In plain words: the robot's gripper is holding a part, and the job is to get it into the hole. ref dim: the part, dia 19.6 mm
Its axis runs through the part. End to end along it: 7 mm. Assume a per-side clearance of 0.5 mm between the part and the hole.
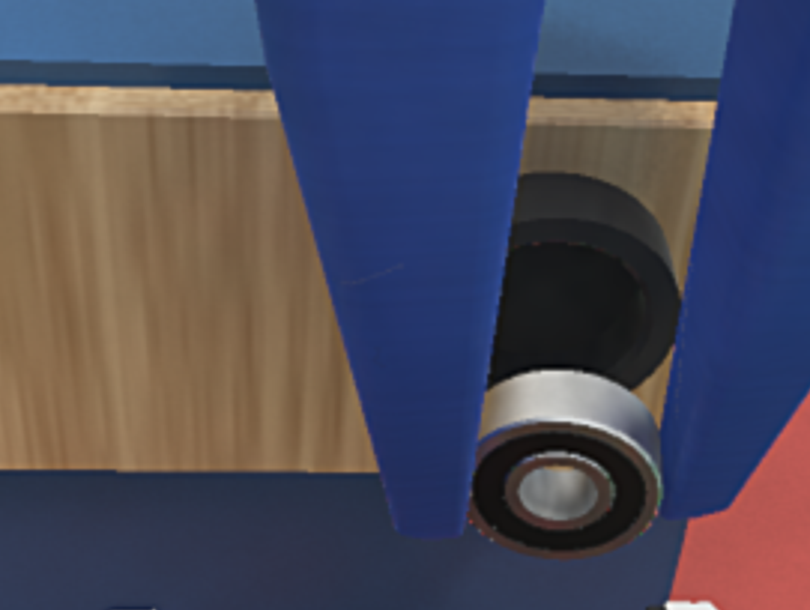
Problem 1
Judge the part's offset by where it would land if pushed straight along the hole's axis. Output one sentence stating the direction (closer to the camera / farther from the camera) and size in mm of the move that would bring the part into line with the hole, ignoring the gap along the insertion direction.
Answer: Move it 2.7 mm closer to the camera.
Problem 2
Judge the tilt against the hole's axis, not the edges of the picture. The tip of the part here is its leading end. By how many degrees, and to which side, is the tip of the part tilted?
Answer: 8° to the right
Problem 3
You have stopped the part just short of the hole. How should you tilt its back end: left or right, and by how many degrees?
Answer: Right, 8°
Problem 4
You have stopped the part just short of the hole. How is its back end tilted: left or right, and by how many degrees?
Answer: Left, 8°
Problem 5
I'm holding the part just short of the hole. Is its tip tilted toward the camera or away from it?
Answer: Away from the camera.
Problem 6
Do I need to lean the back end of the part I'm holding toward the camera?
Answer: No.
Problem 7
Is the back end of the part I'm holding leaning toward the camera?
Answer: Yes.
